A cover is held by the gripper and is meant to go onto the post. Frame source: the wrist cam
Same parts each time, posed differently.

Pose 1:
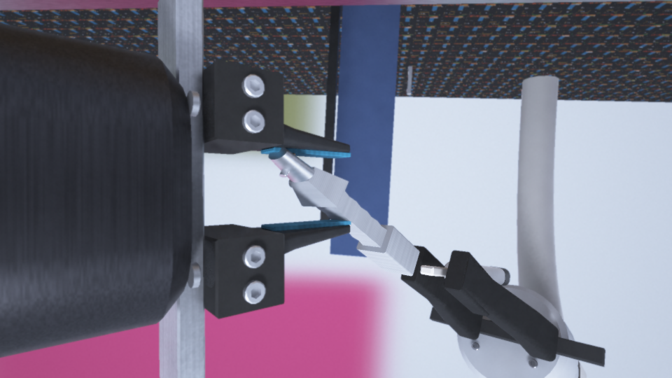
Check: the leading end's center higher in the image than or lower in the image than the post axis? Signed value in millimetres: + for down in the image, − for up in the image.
-2.7
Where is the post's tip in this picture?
(426, 270)

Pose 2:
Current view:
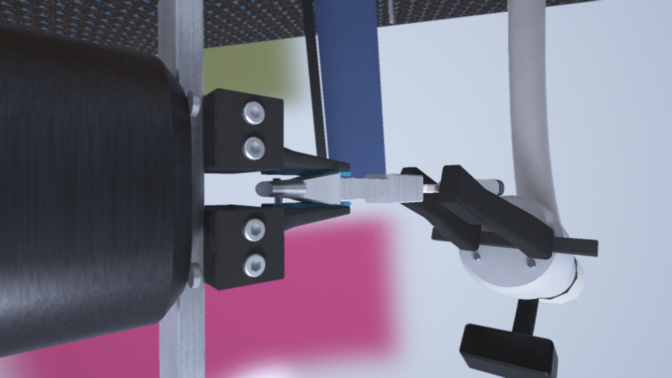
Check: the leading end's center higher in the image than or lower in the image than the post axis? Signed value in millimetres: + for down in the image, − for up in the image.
0.0
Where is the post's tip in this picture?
(419, 188)

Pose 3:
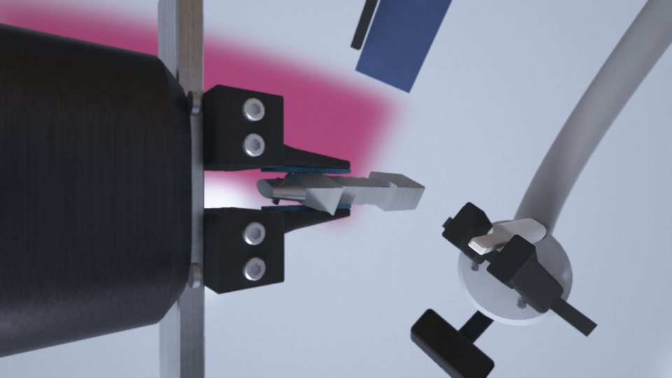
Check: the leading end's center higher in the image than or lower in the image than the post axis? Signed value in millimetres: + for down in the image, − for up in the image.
-24.0
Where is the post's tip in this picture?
(476, 246)
